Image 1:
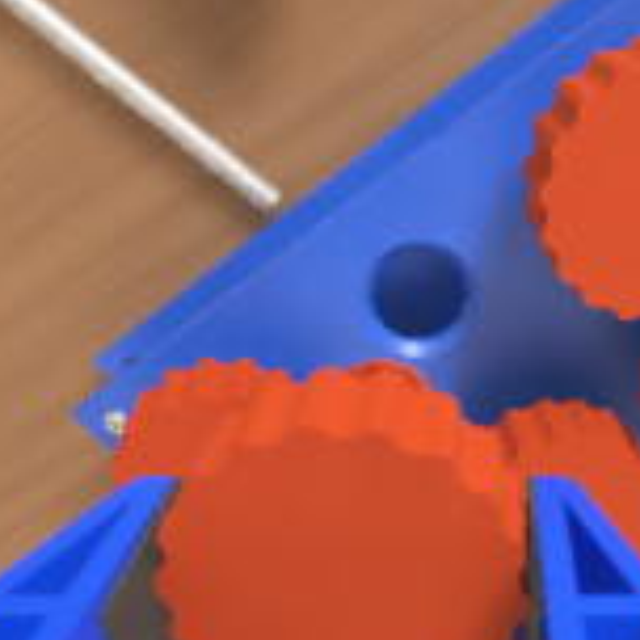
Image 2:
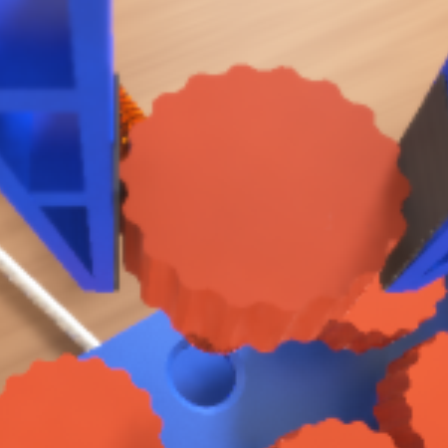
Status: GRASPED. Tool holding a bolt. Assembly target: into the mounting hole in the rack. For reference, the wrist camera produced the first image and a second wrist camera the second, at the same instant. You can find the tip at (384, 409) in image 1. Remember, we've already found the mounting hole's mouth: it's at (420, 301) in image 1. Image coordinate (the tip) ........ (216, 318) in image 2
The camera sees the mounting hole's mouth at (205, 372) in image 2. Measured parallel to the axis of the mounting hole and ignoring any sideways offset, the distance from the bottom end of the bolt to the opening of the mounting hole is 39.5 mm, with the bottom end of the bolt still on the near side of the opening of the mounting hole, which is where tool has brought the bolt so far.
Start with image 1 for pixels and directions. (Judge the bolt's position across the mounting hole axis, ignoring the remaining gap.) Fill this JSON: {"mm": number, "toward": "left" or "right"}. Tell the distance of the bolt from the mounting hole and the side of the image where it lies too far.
{"mm": 8.9, "toward": "left"}
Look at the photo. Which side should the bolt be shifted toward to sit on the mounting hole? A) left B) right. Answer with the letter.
B
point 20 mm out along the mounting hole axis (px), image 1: (432, 348)
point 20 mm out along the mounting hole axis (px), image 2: (229, 349)
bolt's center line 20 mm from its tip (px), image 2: (232, 271)
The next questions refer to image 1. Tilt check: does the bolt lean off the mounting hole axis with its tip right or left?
right
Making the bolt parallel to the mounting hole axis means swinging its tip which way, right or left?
left
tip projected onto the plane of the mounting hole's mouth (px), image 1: (369, 305)
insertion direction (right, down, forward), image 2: [-0.15, 0.29, 0.95]
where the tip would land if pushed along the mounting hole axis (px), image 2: (171, 371)
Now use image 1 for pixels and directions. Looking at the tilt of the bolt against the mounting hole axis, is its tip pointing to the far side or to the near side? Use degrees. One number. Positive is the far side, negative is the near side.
4.5
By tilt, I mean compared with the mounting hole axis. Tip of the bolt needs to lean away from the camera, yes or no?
No
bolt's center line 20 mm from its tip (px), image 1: (369, 475)
